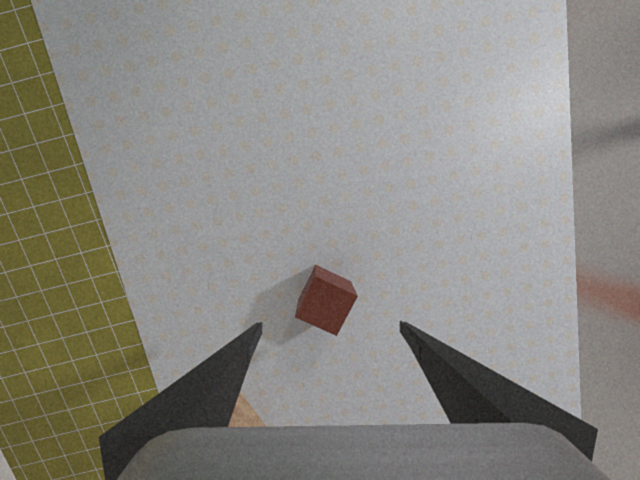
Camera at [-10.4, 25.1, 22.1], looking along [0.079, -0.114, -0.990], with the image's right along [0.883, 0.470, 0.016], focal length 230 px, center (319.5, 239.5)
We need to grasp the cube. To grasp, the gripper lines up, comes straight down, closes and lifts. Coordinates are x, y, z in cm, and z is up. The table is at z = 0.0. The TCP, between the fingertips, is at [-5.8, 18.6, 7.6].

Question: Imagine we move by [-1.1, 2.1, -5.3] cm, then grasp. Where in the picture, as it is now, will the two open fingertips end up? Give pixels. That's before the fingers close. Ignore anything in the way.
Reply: [276, 270] and [379, 270]

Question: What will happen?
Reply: A finger catches its edge, and pushes it aside.
